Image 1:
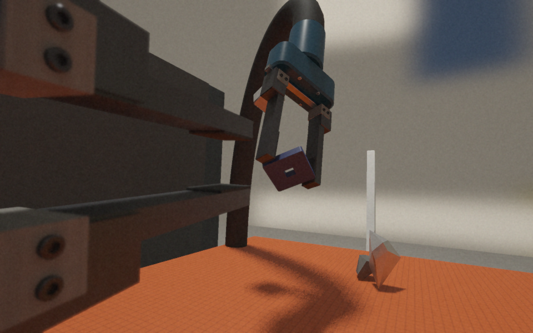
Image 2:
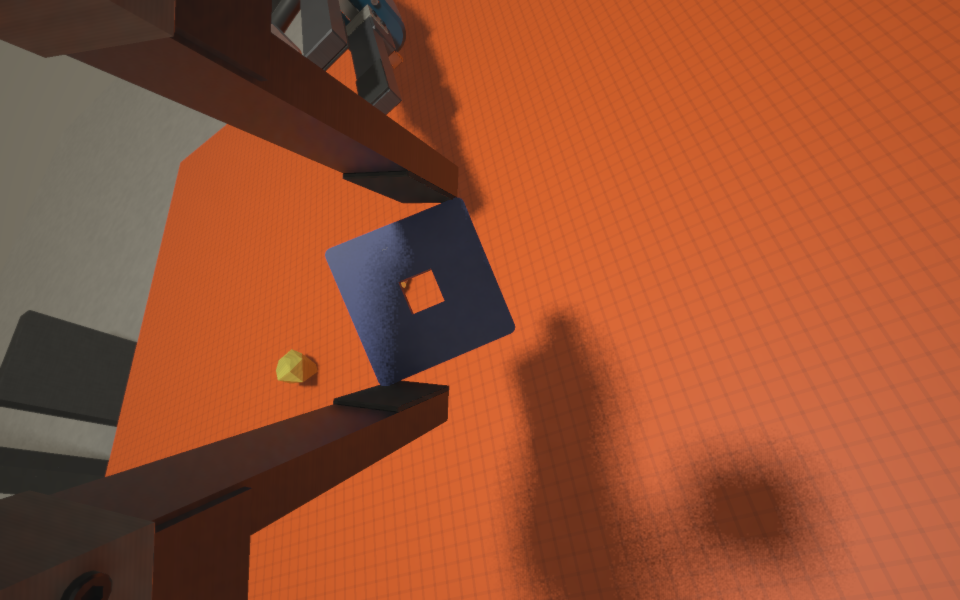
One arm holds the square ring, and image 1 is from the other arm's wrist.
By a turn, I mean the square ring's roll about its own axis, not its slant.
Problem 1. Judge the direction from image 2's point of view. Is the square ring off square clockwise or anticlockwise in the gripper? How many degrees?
25° anticlockwise
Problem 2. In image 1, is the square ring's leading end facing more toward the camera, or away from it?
Toward
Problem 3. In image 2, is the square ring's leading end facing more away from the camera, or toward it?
Away
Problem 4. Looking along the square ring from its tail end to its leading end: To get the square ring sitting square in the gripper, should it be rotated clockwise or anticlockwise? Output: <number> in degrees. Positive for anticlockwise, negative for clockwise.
-25
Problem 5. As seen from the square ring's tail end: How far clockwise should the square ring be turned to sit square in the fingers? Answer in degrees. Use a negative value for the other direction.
25
